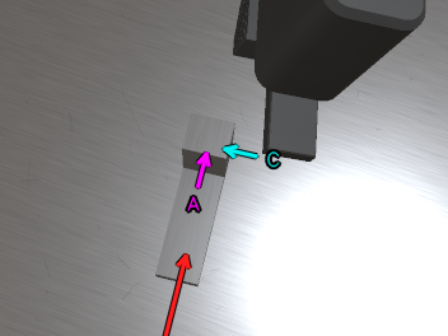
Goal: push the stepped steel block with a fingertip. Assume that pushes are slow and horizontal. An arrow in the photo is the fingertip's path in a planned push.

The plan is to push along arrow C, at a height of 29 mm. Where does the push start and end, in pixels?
From (256, 156) to (225, 149)

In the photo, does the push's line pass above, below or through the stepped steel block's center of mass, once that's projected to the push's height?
Above it

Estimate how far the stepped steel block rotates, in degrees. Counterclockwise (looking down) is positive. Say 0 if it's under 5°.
12
